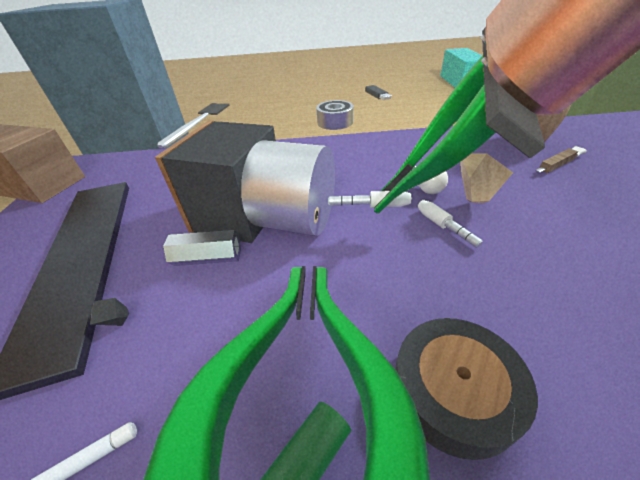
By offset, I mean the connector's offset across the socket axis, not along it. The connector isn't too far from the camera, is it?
Yes, it is.
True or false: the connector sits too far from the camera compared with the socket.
True
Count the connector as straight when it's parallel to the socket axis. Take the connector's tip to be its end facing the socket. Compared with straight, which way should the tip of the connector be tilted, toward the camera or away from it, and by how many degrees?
Away from the camera, 11.9°
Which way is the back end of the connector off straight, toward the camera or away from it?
Away from the camera, by 11.9°.
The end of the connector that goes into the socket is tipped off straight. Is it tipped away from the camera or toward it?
toward
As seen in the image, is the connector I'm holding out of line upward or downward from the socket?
upward
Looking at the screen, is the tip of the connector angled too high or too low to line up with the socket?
Too low
